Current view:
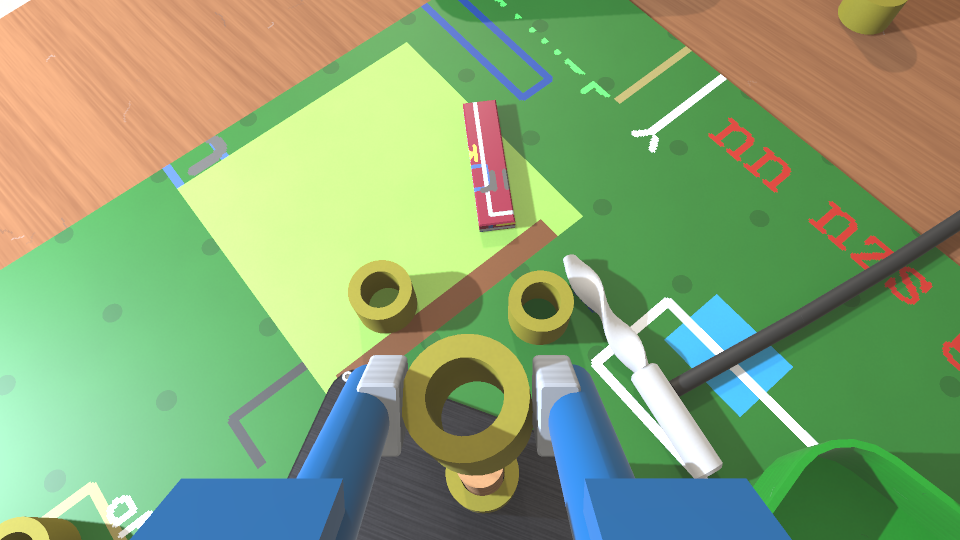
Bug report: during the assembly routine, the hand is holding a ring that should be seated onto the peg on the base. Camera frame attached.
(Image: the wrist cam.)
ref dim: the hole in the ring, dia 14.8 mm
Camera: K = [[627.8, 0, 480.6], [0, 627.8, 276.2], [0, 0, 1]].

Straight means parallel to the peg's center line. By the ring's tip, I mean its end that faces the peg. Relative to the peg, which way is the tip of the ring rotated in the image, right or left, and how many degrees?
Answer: Right, 5 degrees

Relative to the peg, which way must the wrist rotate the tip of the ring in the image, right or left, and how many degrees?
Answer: Left, 5 degrees

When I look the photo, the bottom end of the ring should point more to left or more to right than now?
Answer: left

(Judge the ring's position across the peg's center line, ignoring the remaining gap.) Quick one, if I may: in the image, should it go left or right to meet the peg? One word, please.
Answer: left

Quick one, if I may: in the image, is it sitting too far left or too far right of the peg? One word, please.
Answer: right

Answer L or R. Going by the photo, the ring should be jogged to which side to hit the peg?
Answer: L

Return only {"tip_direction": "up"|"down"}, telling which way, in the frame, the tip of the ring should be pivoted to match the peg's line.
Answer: {"tip_direction": "up"}

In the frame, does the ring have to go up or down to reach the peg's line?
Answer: It has to go down in the frame.

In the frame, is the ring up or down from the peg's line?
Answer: It's up from the line in the frame.

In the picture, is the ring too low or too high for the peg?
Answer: It's too high in the picture.
